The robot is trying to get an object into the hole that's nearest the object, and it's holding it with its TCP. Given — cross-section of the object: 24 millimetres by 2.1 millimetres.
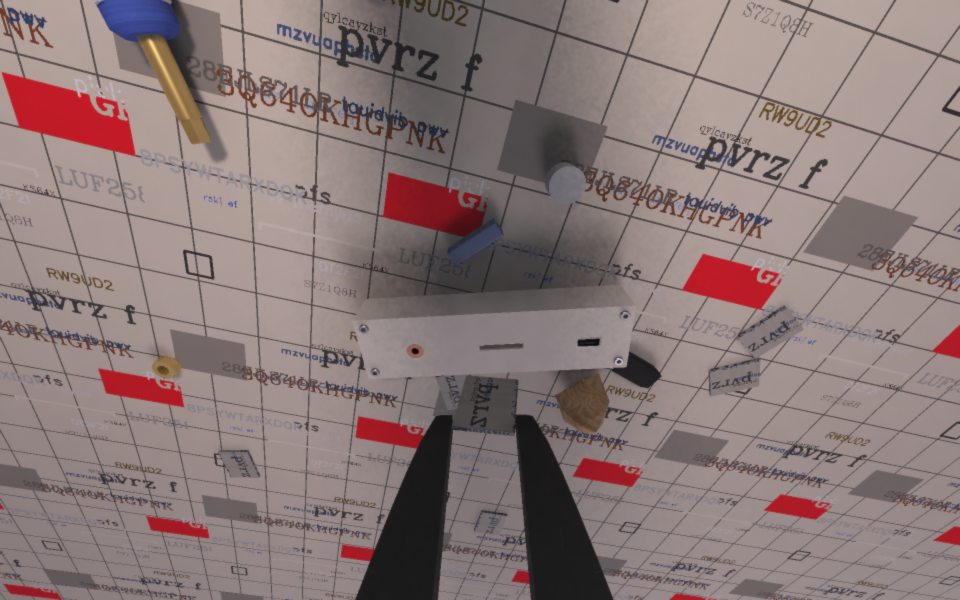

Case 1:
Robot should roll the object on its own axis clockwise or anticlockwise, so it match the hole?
anticlockwise
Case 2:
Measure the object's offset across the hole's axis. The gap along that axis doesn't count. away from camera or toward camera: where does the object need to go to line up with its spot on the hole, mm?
away from camera, 12.6 mm
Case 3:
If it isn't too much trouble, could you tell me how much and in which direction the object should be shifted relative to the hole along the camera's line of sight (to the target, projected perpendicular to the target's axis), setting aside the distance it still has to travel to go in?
12.6 mm away from the camera
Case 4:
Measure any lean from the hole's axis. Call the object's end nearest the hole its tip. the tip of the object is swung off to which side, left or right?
right
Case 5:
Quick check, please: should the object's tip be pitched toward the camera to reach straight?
Yes
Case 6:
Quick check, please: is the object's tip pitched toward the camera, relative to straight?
No
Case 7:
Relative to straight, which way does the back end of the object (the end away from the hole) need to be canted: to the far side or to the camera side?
Far side
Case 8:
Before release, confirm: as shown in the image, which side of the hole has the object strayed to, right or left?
Left
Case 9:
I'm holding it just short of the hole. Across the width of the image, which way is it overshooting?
To the left.
